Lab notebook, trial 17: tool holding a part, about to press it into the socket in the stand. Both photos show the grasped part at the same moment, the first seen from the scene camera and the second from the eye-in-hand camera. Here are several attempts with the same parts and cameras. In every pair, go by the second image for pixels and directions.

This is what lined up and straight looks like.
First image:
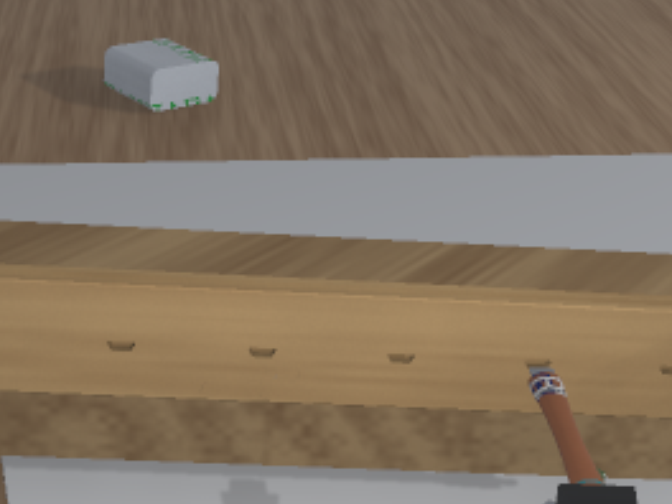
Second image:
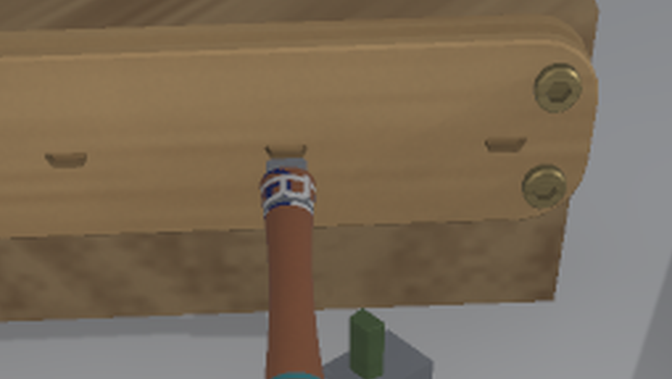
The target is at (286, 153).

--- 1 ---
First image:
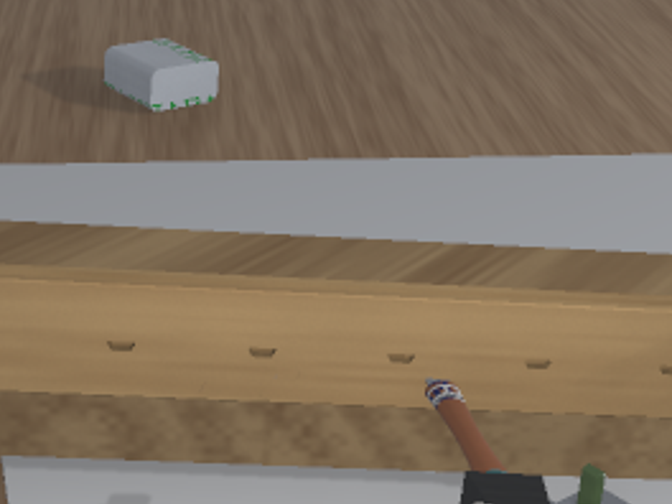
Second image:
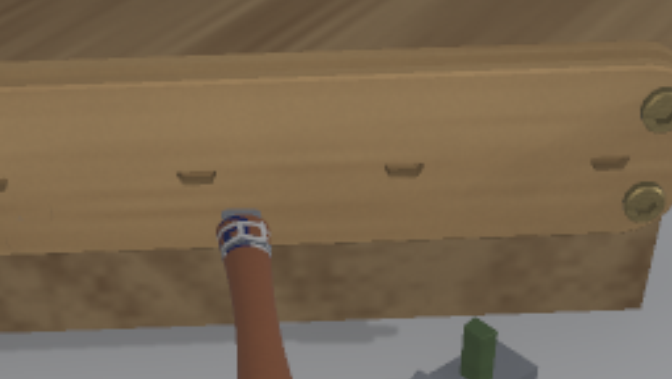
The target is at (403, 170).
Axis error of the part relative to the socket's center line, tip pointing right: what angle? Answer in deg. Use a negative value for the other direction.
-5
